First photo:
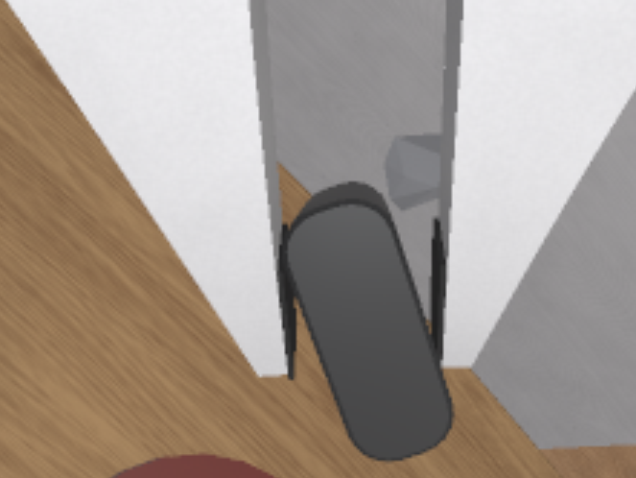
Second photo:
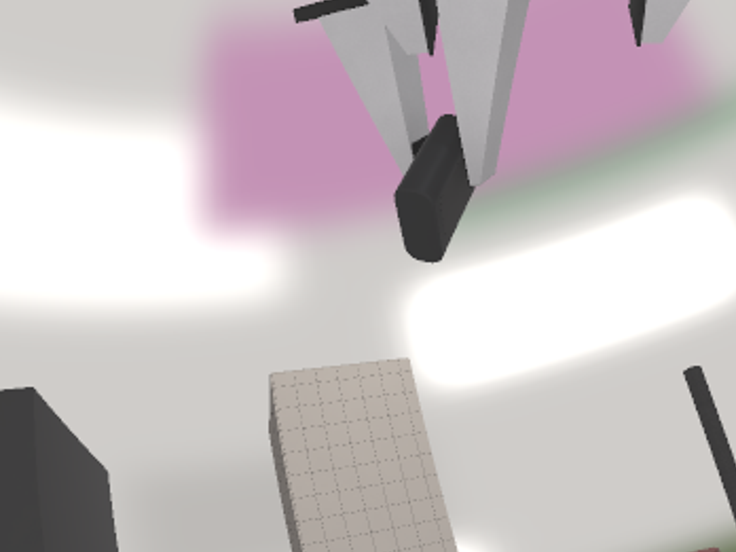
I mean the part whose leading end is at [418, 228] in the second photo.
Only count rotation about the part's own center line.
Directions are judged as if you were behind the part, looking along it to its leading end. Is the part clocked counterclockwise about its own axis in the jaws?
Yes
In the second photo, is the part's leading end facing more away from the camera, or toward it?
Toward
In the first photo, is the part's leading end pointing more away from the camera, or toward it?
Away
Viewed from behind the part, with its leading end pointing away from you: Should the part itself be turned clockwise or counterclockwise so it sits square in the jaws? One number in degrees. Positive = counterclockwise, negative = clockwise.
-17
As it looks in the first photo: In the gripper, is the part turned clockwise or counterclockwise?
Counterclockwise
